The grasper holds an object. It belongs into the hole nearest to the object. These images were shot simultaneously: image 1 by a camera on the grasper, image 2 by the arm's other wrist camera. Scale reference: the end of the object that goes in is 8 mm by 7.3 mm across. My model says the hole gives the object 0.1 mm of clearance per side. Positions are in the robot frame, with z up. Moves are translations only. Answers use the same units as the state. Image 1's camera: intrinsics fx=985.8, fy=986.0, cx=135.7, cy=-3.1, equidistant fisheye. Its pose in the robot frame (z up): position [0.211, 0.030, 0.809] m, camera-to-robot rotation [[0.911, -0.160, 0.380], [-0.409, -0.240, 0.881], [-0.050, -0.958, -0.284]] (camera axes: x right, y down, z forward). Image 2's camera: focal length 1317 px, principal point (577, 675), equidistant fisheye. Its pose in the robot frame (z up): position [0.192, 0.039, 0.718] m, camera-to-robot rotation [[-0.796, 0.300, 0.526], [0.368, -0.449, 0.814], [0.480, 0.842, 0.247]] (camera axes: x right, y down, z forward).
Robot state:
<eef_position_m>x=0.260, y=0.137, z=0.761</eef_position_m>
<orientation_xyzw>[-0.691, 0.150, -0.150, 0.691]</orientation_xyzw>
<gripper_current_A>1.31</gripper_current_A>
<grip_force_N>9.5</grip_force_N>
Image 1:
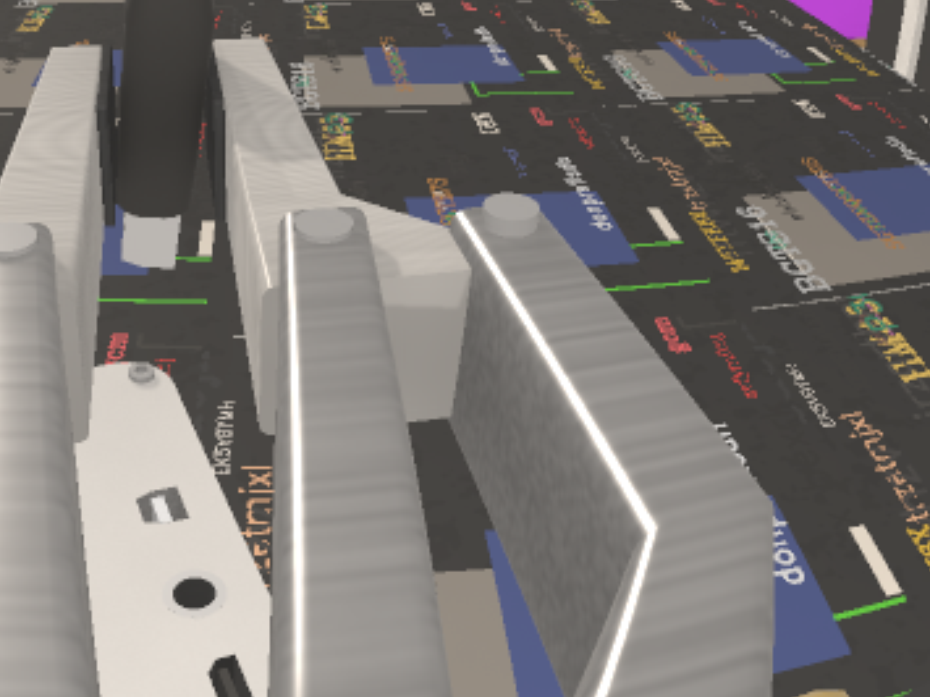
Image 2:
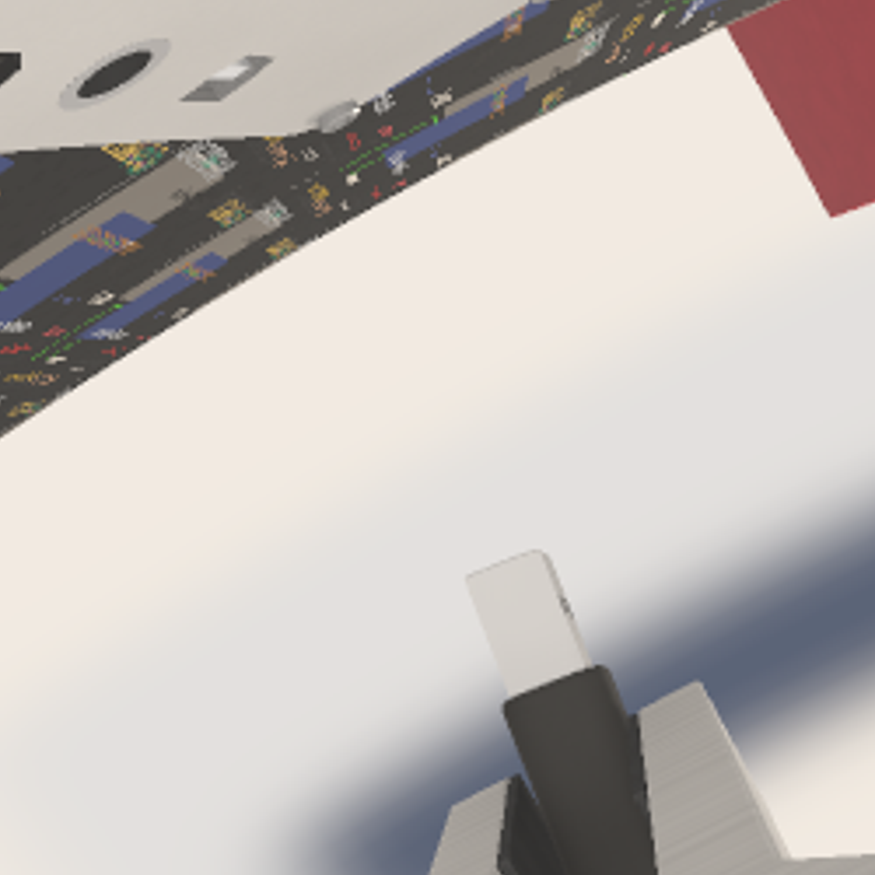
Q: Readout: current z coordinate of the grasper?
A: 0.761
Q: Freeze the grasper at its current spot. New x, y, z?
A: x=0.260, y=0.137, z=0.761
